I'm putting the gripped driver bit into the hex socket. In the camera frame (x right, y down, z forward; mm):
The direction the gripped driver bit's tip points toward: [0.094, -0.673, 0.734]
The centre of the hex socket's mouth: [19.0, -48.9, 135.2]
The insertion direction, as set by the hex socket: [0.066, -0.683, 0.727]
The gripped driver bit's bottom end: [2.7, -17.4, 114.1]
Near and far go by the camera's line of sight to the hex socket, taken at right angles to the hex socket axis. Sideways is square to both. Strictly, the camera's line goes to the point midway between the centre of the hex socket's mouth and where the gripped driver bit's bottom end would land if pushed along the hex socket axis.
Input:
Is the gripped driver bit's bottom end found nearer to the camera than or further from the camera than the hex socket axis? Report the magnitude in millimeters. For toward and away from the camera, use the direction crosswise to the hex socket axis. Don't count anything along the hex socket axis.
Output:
8 mm further

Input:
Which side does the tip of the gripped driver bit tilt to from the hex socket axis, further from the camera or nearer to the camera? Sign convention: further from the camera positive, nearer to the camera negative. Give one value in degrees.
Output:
+1

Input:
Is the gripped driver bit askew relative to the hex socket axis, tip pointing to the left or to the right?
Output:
Right

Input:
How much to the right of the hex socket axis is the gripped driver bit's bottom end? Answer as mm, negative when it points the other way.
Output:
-14
